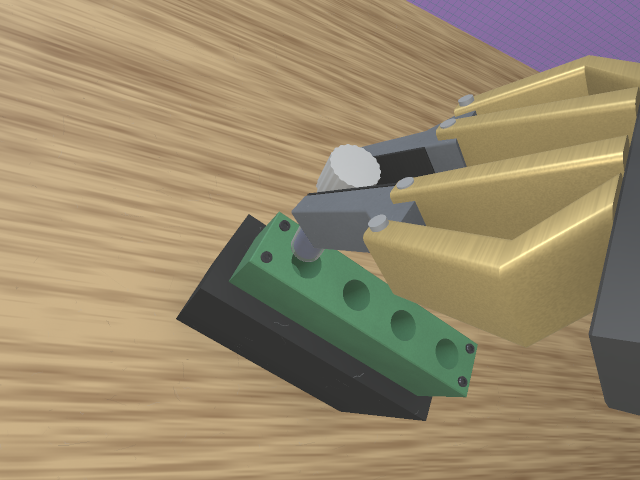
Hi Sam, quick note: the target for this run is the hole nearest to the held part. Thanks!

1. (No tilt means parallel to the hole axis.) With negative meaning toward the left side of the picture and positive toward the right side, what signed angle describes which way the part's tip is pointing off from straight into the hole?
+7°
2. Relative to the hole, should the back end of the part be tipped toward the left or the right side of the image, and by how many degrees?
Toward the right side, 7 degrees
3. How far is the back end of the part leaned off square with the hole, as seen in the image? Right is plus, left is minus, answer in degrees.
-7°
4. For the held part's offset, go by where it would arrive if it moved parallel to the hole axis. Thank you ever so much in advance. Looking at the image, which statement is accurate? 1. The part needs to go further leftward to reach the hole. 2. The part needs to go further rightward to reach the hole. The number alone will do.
2
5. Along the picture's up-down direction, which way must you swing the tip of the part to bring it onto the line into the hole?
Upward
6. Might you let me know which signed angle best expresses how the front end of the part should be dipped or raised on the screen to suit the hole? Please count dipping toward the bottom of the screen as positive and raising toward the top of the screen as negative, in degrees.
-9°
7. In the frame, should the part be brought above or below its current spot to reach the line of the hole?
Below
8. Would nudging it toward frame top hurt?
Yes
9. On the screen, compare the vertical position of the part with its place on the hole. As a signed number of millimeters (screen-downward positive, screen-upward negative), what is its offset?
-3.3 mm
